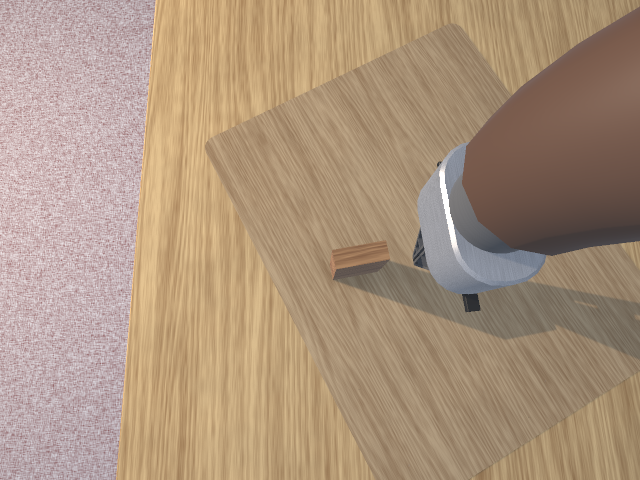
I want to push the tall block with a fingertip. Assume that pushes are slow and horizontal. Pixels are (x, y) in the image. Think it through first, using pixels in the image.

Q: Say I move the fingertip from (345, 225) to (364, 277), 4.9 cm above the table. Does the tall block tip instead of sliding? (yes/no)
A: Center of mass: (357, 261)
The push is 4.9 cm up, and the edge of the base is 0.9 cm past the center of mass.
Tipping takes table friction over about 0.2, and most tables have more.
Answer: yes
